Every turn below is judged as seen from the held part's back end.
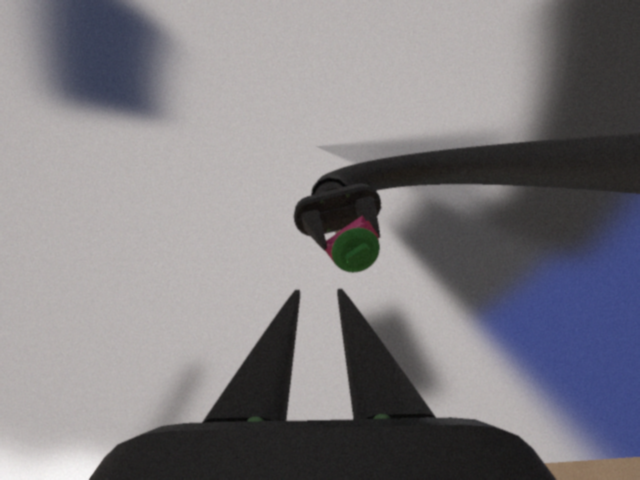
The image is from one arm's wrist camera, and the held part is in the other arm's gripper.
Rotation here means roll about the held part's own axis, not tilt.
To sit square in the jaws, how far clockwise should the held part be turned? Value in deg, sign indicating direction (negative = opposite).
-22
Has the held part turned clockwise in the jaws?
Yes
